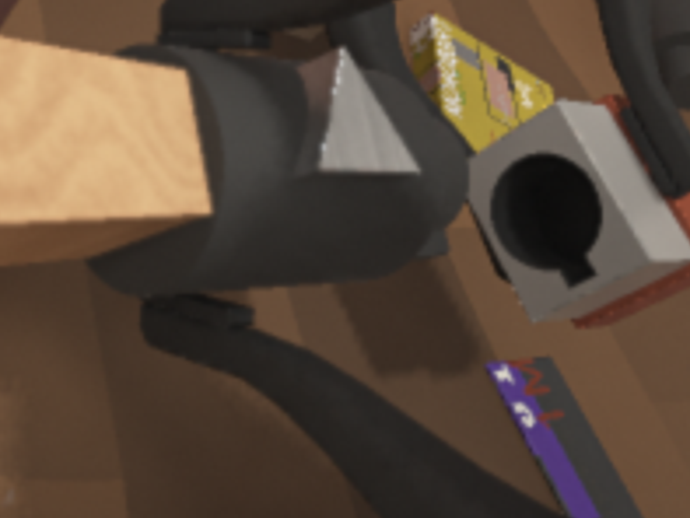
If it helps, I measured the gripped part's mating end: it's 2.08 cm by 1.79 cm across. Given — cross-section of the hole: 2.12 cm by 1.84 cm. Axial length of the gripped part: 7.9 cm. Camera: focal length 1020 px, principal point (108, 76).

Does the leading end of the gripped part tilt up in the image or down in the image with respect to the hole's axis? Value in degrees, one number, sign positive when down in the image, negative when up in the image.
-0.8

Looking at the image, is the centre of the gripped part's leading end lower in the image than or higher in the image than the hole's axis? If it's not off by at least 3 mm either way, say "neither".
Higher

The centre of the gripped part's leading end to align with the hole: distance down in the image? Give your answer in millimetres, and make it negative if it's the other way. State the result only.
4.7

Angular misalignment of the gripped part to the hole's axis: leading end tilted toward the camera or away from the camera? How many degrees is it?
Toward, 1.5°

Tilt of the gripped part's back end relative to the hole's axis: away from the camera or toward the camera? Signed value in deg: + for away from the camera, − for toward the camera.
1.5

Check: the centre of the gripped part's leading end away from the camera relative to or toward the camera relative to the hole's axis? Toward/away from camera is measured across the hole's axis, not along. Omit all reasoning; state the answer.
Away

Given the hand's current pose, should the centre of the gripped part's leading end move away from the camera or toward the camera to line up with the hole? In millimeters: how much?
Toward, 4.6 mm

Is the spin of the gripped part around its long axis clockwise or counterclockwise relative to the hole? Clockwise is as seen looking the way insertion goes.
Clockwise

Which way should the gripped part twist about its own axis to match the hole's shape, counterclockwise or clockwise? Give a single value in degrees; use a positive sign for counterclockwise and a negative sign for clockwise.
14.2
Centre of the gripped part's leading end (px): (417, 175)
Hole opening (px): (543, 211)
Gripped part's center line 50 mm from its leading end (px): (149, 169)
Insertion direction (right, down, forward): [0.78, 0.09, 0.61]
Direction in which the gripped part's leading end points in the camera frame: [0.80, 0.07, 0.60]
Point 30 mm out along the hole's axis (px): (430, 209)
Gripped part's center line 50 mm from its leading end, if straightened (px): (156, 163)
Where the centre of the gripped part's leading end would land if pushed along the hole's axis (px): (516, 180)
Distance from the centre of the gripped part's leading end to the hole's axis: 6.5 mm
